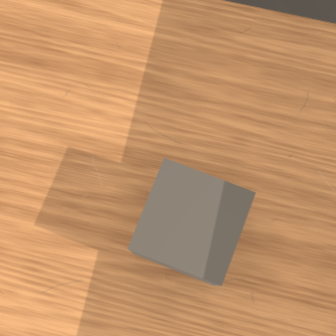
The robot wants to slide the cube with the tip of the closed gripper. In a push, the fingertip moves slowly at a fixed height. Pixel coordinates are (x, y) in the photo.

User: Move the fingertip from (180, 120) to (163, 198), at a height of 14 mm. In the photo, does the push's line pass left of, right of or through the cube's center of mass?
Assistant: Left of it

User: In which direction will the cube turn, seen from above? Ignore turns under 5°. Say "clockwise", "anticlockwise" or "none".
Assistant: anticlockwise
